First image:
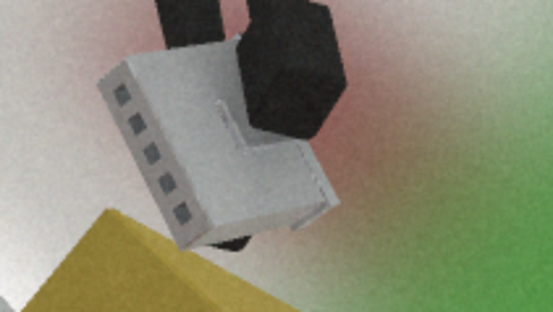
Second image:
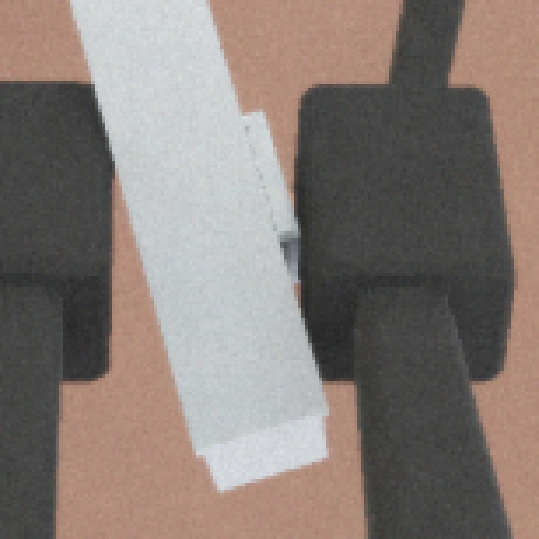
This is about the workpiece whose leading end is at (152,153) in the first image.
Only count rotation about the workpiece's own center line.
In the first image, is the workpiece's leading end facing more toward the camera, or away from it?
Toward

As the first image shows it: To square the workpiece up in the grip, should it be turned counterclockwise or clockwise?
Counterclockwise

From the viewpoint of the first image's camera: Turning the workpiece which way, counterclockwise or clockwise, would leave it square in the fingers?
Counterclockwise

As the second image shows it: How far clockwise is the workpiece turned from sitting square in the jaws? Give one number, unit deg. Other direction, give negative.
-16

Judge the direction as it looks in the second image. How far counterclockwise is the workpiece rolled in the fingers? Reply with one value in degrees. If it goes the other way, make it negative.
16
